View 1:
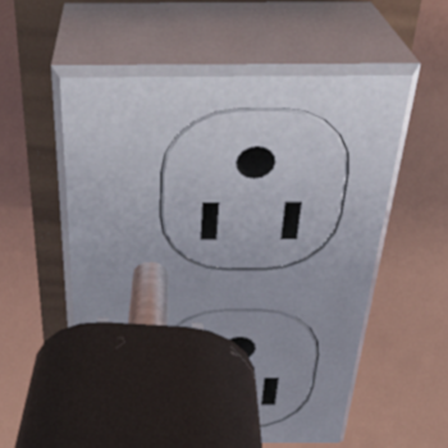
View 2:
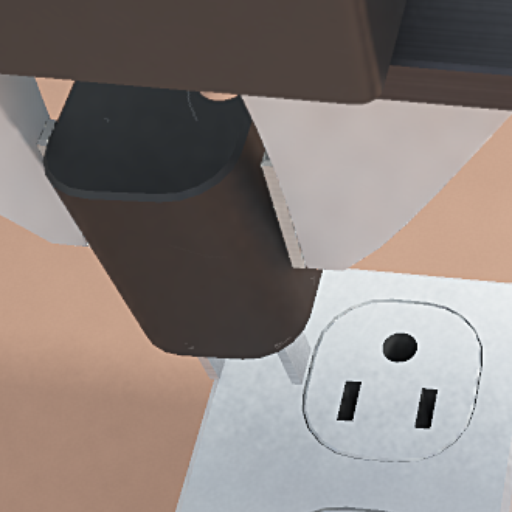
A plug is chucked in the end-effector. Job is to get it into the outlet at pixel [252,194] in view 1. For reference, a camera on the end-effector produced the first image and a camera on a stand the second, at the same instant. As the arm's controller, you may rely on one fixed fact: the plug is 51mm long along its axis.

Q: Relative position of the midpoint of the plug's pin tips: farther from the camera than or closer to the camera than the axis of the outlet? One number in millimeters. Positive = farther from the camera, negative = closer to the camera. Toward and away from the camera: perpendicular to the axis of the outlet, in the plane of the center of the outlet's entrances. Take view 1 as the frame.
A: 2.6
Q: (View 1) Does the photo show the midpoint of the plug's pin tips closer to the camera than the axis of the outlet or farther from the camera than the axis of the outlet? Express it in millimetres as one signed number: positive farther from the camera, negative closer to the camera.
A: 2.6
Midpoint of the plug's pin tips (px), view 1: [150, 306]
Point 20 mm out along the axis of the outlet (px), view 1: [277, 290]
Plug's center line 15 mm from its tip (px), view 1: [144, 404]
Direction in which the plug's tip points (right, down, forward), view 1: [0.07, -0.45, 0.89]
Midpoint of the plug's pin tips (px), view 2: [269, 336]
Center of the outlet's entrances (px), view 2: [393, 377]
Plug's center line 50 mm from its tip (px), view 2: [159, 109]
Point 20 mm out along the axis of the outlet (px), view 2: [378, 310]
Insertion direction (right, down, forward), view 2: [0.00, 0.53, 0.85]
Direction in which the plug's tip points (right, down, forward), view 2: [0.08, 0.54, 0.84]
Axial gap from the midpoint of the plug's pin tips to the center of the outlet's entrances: 17.7 mm
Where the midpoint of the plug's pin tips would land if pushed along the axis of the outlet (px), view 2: [290, 394]
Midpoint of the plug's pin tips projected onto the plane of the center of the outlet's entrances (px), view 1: [147, 221]
